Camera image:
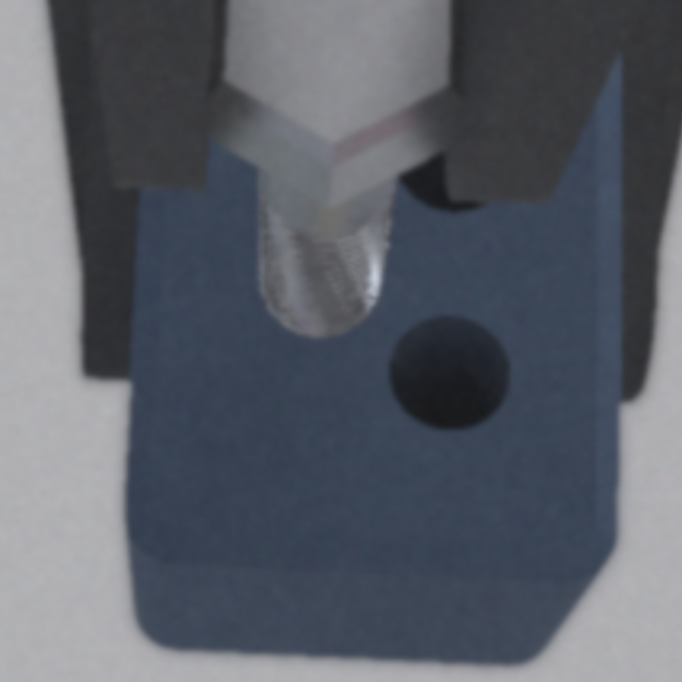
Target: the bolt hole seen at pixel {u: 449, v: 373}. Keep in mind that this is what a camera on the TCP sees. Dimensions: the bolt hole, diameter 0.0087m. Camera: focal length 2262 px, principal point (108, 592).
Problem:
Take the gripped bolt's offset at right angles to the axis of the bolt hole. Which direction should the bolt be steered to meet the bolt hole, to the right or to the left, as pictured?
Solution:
It should be steered to the right.
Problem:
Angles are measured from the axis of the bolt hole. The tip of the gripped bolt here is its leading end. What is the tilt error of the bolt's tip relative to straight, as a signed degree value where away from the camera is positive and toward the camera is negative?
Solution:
+3°
